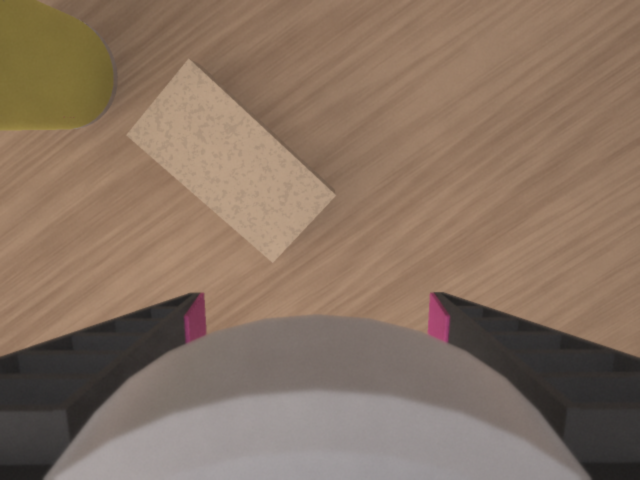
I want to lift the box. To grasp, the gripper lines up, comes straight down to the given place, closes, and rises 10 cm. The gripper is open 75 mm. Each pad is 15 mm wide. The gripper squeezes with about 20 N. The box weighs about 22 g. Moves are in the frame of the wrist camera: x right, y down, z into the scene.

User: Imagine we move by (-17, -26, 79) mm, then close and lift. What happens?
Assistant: It slips out as the fingers close.

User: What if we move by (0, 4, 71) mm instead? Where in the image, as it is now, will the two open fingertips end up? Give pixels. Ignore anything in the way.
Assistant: (240, 298) and (395, 298)

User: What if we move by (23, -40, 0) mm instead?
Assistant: (273, 194) and (496, 194)

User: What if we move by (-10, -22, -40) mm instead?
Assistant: (127, 252) and (424, 251)

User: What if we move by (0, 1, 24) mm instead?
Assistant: (220, 304) and (414, 304)
